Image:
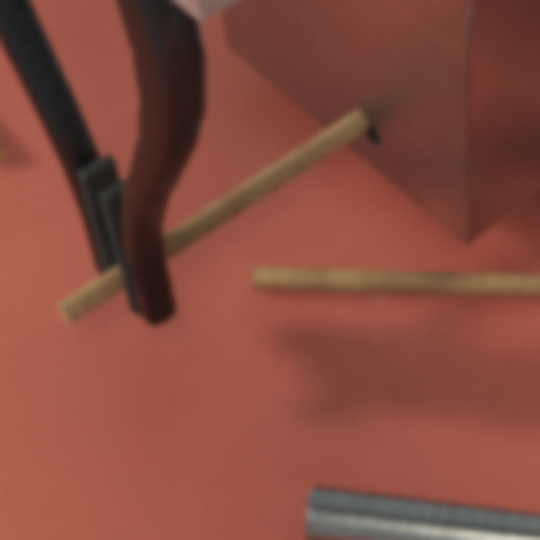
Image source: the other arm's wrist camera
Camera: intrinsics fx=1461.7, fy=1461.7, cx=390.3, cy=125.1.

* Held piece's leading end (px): [361, 120]
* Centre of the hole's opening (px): [373, 135]
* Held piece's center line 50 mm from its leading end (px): [151, 257]
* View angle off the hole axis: 65°
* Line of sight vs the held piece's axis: 65°
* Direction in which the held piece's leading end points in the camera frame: [0.75, -0.50, 0.44]
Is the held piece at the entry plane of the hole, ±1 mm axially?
Yes
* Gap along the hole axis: 0.1 mm
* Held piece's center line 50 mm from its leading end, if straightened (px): [152, 257]
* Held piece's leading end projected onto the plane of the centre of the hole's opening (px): [361, 120]
